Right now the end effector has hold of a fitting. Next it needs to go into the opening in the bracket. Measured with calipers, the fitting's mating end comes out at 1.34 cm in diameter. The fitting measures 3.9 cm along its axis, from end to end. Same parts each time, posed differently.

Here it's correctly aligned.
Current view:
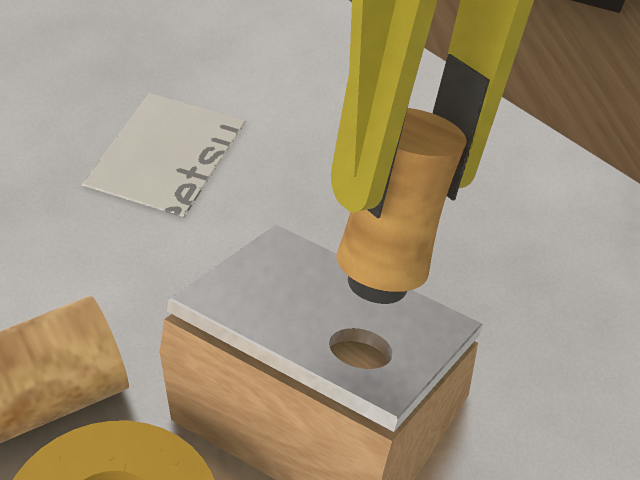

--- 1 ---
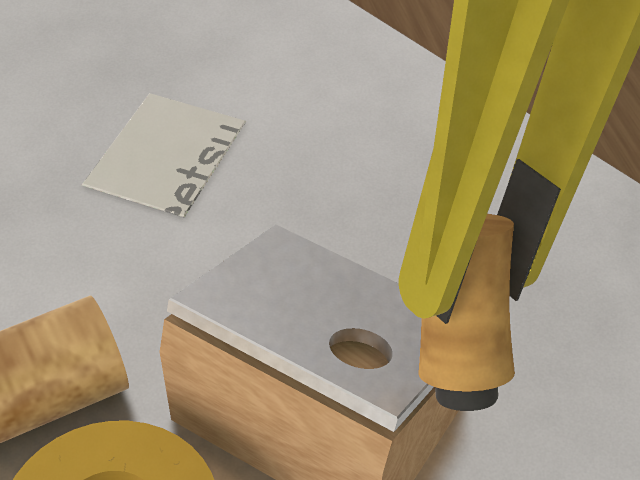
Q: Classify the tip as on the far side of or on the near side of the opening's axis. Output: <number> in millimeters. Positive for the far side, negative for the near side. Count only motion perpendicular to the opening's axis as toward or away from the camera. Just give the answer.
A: -11.0

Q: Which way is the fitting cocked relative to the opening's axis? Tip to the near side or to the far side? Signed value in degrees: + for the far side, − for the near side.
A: -14

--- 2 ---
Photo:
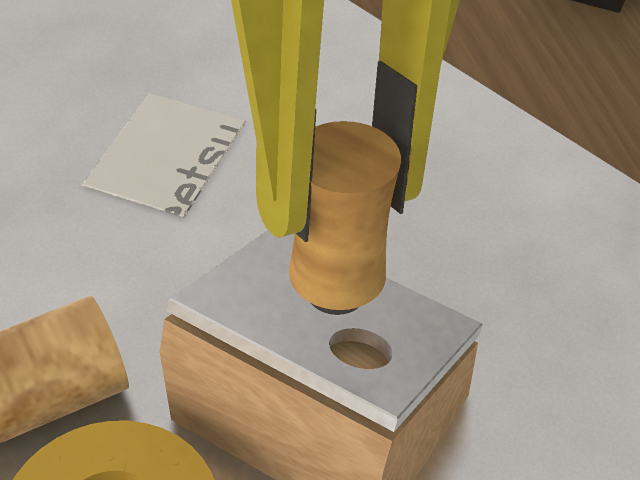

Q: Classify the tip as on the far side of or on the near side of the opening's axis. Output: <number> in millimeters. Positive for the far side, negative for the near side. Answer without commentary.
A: -8.1

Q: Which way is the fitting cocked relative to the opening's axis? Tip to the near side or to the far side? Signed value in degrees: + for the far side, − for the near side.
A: 15

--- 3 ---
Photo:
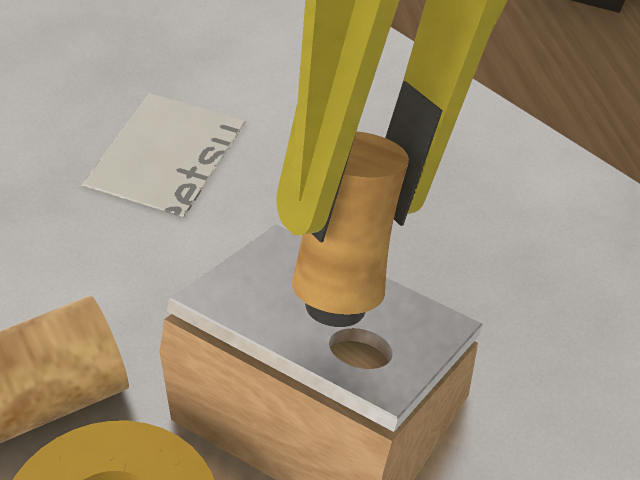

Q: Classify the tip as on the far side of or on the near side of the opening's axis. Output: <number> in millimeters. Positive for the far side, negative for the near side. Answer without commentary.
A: -3.4

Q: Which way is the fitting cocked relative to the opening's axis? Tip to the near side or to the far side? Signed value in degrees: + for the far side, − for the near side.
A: -1

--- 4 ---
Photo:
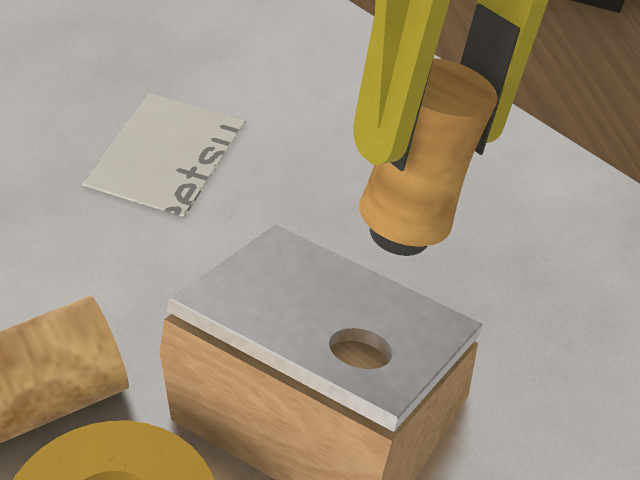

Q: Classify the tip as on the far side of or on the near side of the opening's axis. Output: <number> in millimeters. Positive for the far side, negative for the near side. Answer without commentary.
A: 3.6

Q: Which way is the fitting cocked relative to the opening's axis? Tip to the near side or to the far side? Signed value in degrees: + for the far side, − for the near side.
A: 7

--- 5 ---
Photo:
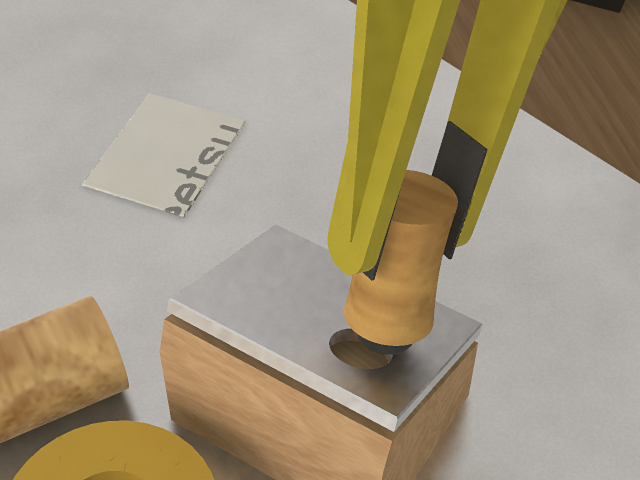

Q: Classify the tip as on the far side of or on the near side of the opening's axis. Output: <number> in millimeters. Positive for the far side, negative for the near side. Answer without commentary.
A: 4.4

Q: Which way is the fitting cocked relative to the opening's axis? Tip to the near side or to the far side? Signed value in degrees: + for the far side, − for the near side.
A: 5

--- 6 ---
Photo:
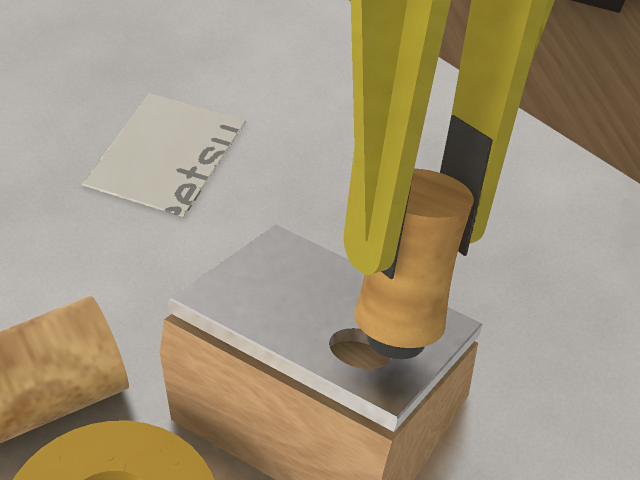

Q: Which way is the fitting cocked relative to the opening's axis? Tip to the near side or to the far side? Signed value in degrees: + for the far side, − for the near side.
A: 0

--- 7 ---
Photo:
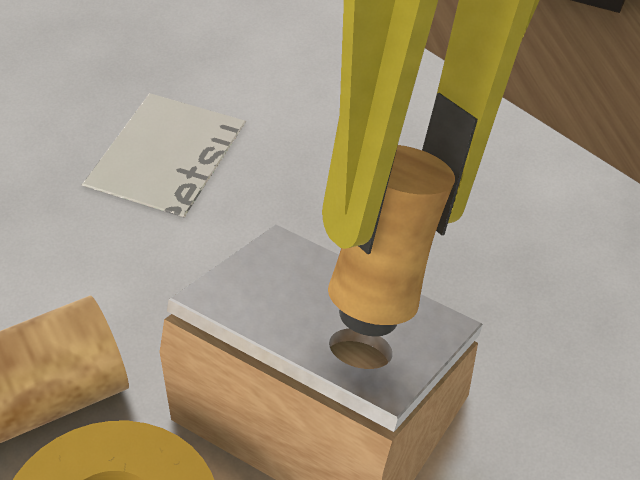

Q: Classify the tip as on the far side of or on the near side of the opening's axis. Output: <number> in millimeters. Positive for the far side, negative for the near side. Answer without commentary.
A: 0.1

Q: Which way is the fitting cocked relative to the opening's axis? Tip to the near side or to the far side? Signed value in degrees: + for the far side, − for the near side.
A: 0
